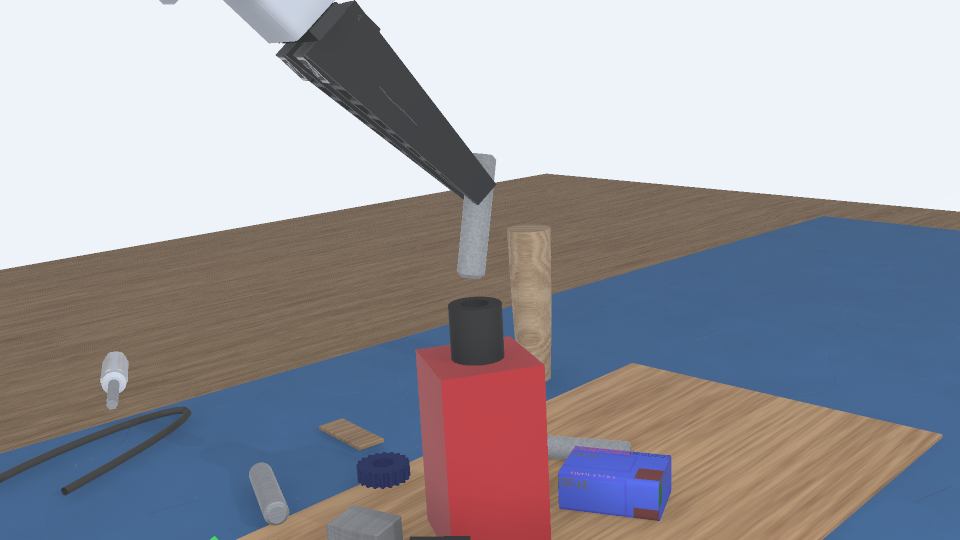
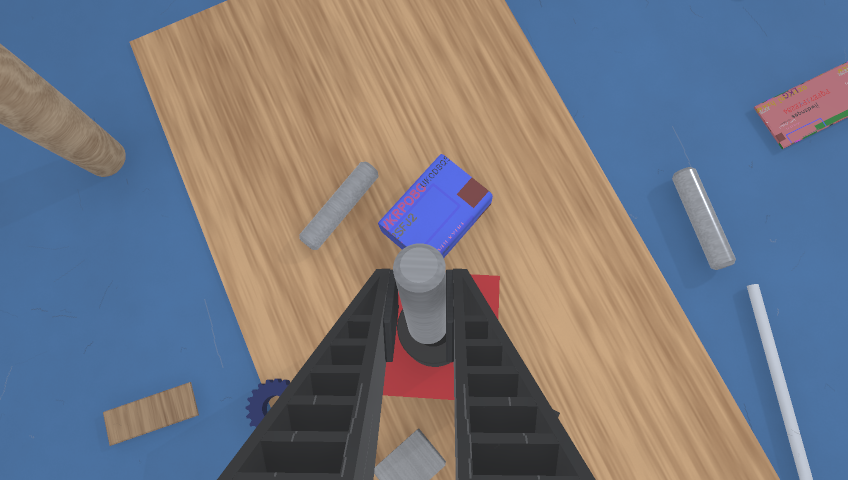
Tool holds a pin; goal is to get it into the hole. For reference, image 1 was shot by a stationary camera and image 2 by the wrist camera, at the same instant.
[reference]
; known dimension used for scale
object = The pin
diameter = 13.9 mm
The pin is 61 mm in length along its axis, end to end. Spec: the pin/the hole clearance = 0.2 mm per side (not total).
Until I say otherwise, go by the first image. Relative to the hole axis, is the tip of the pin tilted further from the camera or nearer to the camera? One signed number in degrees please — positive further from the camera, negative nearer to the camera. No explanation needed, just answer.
-3
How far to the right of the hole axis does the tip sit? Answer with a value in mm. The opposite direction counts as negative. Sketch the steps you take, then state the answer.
Tip at [470, 276], hole at [474, 303]
Gap along the axis ≈ 13.4 mm
Pushed straight in, it lands at [472, 302]
Its miss has a component of 2.8 px to the left
Scale that way ≈ 2.01 px/mm
Offset = 2.8 / 2.01 = 1.4 mm
Final answer: -1.4
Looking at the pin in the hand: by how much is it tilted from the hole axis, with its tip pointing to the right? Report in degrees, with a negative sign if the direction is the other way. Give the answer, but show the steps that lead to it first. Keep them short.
Tip at [470, 276]
50 mm back along its center line: [480, 175]
If it were straight, that would be at [465, 176]
The difference has a component of 15.4 px to the right
At about 2.07 px/mm, that's 15.4 / 2.07 = 7.4 mm
Its back end leans asin(7.4 / 50) = 9° that way, so its tip points to the left
Final answer: -9
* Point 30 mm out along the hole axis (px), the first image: [471, 244]
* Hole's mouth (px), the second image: [433, 327]
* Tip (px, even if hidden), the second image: [428, 326]
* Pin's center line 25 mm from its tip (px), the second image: [424, 305]
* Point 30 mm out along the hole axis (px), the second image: [430, 317]
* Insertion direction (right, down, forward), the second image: [0.04, 0.24, 0.97]
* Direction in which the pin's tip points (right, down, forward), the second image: [0.05, 0.39, 0.92]
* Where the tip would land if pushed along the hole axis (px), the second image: [429, 329]
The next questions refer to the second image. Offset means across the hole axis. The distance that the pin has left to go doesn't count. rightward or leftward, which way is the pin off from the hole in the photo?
leftward
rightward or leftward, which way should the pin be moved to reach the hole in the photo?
rightward
